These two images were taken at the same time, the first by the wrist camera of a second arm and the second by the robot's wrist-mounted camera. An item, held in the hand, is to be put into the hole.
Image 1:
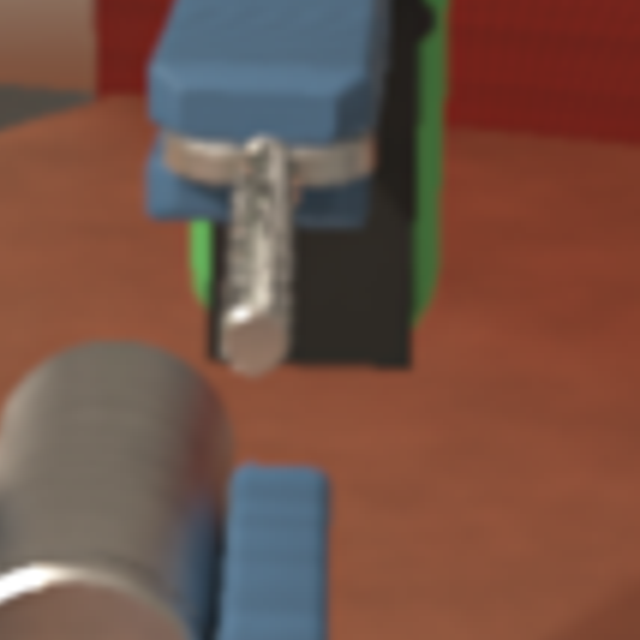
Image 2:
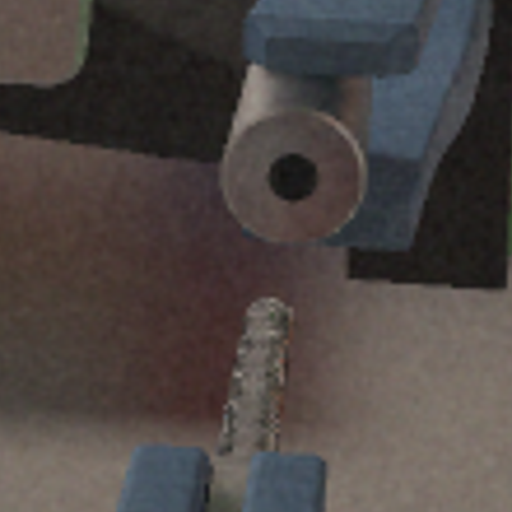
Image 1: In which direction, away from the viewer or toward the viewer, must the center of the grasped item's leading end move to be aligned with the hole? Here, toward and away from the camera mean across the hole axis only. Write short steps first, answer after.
Image 1: tip at (254, 342), hole at (116, 451)
Image 2: tip at (269, 320), hole at (293, 177)
Let g be the gap along the axis, d the offset away from image 1's camera, and s the offset to the right in image 1
s ≈ 6.5 mm
In image 1 it looks 7.1 mm out along the axis: 0.41 g - 0.91 d + 0.05 s = 7.1
In image 2 it looks 0.2 mm across the axis (right is positive): 0.98 d + 0.22 s = 0.2
Solving: g = 13.7 mm, d = -1.3 mm
Final answer: away
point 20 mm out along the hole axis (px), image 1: (144, 307)
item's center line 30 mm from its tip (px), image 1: (266, 173)
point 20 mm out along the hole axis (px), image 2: (275, 273)
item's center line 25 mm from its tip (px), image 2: (240, 483)
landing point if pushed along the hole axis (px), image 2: (282, 252)
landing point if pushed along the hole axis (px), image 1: (247, 444)
